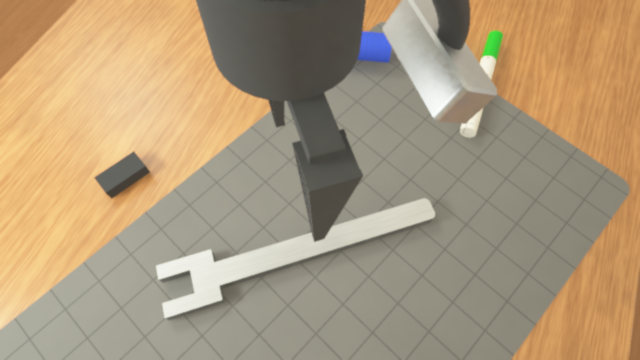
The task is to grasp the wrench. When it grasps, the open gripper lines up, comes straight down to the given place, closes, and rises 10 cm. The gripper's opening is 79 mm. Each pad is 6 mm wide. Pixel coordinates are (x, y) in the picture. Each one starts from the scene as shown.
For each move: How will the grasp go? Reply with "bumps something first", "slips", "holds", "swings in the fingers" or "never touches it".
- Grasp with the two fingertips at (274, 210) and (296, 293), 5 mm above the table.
holds
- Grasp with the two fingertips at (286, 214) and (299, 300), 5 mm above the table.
holds
